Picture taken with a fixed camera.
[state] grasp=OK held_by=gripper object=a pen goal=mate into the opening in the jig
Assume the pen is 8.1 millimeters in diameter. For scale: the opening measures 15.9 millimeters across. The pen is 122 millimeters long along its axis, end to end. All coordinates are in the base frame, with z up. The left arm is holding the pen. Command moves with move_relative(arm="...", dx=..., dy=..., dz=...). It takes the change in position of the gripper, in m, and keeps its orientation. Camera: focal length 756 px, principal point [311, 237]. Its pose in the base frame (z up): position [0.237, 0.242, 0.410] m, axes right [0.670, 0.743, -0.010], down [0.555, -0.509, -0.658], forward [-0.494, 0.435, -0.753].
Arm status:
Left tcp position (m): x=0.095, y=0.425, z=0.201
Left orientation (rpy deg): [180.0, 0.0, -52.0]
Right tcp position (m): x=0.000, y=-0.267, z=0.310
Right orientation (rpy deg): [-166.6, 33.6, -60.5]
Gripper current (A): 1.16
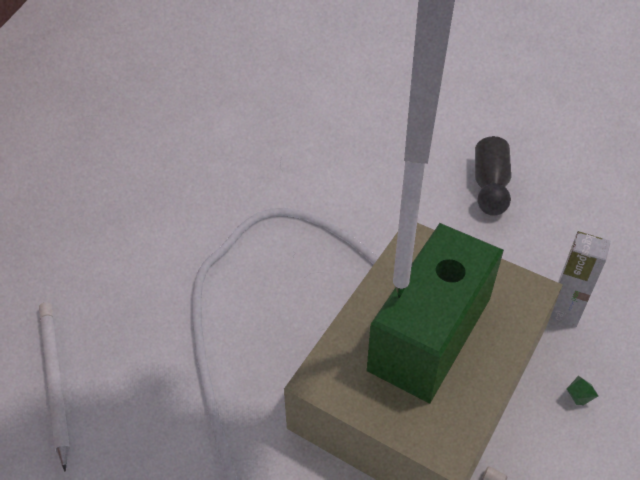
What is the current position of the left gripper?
x=0.095, y=0.425, z=0.201
